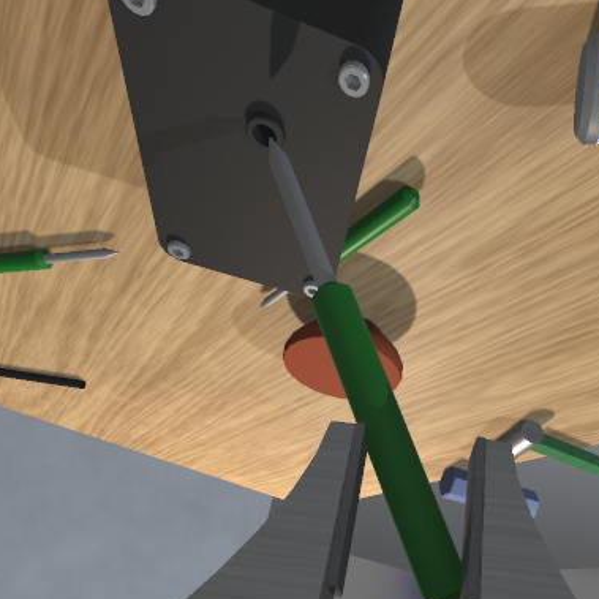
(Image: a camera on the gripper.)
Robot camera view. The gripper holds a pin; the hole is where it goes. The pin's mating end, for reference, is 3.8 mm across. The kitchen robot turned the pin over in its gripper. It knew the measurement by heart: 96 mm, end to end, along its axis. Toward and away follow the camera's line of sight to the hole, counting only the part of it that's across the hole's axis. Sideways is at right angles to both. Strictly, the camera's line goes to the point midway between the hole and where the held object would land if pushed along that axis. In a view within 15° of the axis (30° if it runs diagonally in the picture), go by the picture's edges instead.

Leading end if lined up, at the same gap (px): (260, 147)
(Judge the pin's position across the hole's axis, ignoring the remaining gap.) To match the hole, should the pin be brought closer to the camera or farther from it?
Farther
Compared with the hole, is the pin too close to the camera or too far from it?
Too close
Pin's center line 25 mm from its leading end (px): (310, 241)
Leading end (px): (270, 138)
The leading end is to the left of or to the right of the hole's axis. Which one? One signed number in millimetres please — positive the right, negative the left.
1.2
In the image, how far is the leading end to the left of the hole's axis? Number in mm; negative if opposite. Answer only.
-1.2
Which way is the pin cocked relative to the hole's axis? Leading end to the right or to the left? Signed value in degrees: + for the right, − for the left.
-30.5
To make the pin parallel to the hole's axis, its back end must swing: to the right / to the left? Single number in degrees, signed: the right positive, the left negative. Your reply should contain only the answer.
-30.5
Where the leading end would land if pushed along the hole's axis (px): (274, 126)
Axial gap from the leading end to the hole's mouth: 3.7 mm
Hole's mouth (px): (264, 135)
